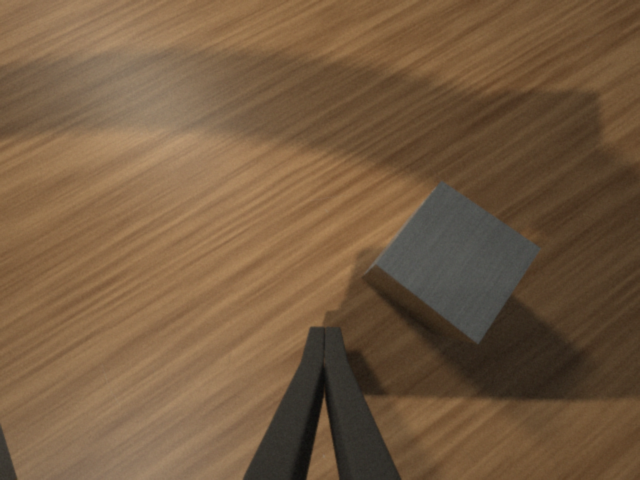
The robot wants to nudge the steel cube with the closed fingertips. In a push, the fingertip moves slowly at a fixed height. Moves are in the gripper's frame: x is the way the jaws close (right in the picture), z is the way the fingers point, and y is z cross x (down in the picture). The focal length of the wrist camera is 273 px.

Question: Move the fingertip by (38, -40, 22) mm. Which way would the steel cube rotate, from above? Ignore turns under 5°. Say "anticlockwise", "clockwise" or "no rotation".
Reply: clockwise
